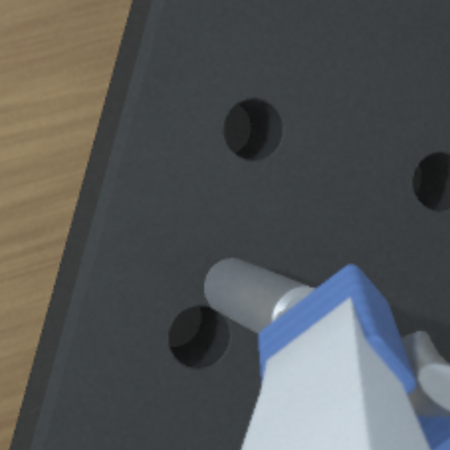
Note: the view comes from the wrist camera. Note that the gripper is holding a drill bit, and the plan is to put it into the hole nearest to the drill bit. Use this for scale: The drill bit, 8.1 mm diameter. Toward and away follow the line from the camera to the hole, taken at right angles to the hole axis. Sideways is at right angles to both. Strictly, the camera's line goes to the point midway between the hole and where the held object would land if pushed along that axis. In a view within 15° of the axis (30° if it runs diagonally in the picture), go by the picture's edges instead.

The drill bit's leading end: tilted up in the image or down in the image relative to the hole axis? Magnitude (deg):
down, 1°
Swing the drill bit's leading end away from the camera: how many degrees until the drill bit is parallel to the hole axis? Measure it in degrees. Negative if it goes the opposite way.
1
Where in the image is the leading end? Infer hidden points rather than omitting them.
(229, 285)
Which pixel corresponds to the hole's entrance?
(200, 337)
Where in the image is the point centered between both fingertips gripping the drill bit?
(359, 363)
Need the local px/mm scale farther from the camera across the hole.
6.5
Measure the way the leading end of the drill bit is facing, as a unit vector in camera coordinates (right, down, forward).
[-0.32, 0.02, 0.95]
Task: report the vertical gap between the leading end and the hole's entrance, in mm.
6.3 mm
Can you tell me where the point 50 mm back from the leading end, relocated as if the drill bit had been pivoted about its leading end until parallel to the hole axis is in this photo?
(356, 350)
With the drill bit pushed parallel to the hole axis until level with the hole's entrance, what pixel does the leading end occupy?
(218, 279)
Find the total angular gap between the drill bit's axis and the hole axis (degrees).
2°
